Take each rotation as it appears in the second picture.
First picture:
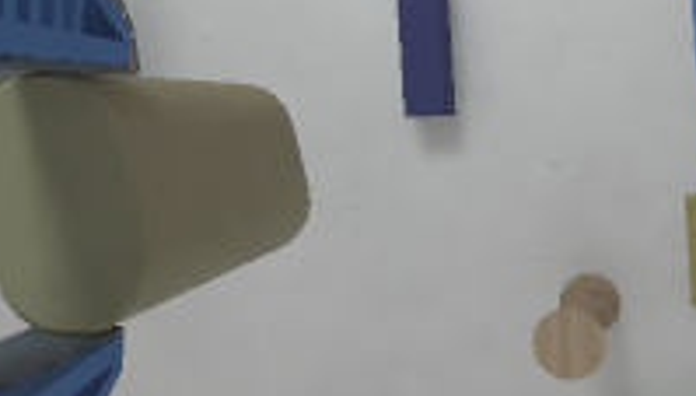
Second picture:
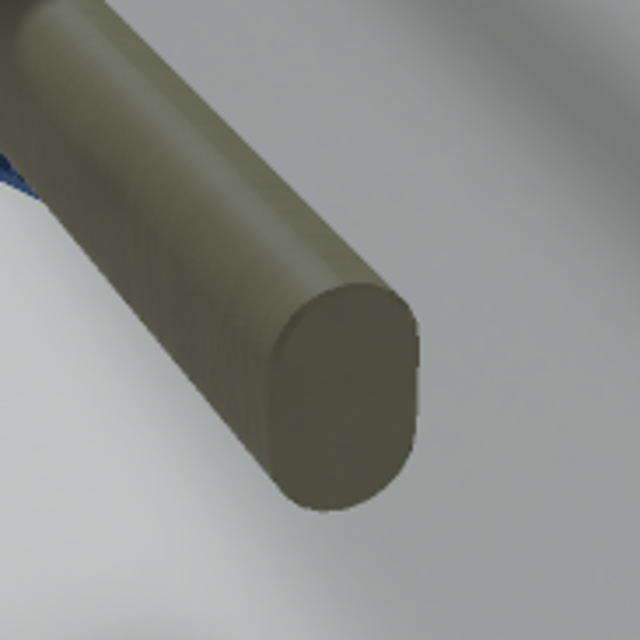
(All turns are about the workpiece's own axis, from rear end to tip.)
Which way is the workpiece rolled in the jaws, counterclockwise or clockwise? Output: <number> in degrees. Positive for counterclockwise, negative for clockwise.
-16

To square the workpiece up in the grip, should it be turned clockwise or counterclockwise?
Counterclockwise
